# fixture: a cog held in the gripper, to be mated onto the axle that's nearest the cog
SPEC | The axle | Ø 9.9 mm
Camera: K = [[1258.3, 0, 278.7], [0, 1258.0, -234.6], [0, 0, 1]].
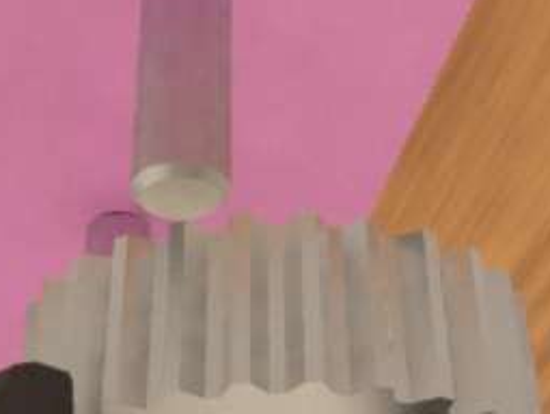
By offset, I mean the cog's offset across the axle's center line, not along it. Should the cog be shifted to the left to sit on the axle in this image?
Yes

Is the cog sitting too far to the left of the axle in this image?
No

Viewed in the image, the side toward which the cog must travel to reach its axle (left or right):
Left

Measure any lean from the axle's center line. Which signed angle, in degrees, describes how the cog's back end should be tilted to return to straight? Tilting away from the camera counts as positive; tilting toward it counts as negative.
-2°

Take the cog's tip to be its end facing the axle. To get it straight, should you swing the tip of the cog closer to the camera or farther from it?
farther

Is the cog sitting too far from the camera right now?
No
